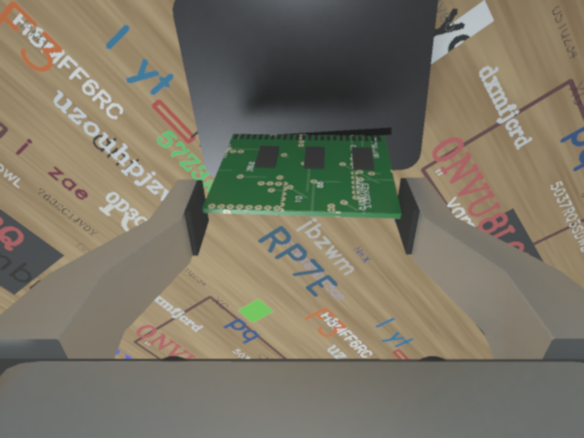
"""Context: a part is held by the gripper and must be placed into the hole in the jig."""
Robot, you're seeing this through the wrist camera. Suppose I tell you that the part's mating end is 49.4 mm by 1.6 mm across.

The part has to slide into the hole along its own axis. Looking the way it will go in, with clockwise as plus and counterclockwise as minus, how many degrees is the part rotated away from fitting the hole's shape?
+3°

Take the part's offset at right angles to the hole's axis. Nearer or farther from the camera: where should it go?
farther

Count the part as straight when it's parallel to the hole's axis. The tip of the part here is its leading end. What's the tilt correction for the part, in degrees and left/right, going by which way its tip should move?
4° left

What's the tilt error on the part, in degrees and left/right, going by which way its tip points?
4° right

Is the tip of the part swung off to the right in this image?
Yes.

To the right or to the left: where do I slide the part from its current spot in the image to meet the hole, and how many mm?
To the right, 3.6 mm

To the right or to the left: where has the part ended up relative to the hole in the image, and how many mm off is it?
To the left, 3.6 mm

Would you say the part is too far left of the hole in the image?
Yes

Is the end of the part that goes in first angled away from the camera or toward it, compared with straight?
toward

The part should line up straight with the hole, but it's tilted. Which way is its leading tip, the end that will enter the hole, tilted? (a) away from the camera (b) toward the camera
b

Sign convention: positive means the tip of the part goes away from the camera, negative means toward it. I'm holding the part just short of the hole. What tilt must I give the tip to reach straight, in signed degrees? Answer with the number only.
3
